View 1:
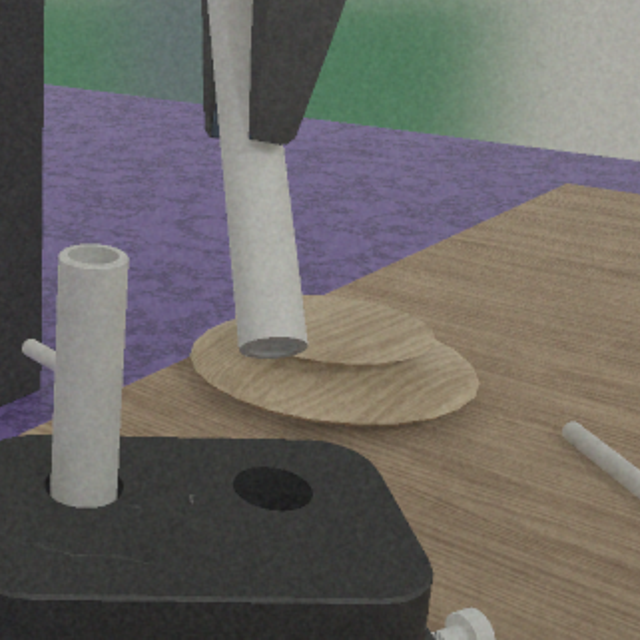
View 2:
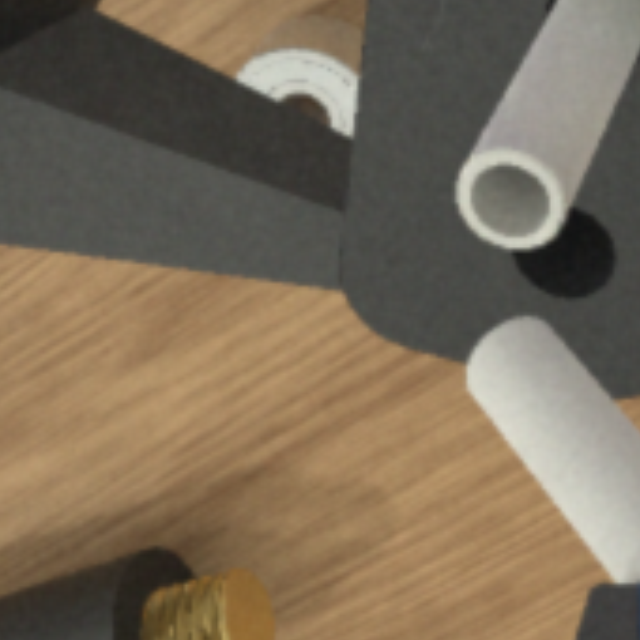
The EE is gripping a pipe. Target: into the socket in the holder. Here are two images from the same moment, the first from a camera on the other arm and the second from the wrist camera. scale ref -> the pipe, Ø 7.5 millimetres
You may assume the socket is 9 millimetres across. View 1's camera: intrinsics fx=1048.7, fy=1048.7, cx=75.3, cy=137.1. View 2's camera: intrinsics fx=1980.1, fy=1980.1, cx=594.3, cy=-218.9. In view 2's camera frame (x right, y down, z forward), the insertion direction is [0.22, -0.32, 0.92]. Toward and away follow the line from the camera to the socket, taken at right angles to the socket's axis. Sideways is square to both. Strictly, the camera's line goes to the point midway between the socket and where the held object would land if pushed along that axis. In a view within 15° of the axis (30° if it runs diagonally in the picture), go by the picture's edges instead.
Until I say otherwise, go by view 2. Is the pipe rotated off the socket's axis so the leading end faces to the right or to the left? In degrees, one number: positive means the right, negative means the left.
-41.9
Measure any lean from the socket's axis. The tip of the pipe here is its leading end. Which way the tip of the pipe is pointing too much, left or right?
It points too much to the left.
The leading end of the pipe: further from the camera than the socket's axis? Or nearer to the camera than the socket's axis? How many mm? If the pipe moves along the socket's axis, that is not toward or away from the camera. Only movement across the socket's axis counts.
1.2 mm nearer
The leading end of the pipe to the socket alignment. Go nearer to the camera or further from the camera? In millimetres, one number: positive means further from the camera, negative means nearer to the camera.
1.2
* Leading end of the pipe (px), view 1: (273, 348)
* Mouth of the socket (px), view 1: (272, 488)
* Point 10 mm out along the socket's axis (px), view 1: (279, 408)
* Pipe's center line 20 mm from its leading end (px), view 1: (256, 186)
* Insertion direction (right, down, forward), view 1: [-0.04, 0.97, 0.23]
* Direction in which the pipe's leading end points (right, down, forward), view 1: [0.01, 0.87, -0.50]
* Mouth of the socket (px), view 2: (563, 251)
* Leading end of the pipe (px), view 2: (510, 360)
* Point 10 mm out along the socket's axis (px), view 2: (533, 320)
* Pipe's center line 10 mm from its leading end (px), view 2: (577, 443)
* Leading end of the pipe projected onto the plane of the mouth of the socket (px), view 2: (564, 238)
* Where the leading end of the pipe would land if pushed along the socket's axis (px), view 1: (261, 488)
